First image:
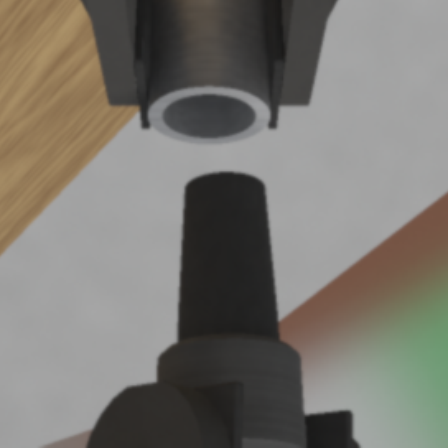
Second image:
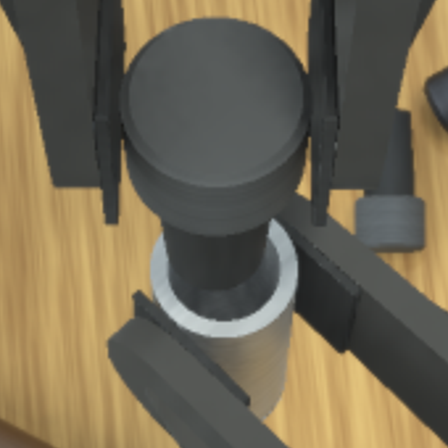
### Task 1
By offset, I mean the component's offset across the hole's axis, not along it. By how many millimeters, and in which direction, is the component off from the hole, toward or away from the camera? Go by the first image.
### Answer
0.8 mm toward the camera

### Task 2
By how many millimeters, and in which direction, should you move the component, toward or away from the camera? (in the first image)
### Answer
0.8 mm away from the camera

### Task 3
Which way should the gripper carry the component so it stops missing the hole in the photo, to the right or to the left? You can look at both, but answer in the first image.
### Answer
It should carry it to the left.
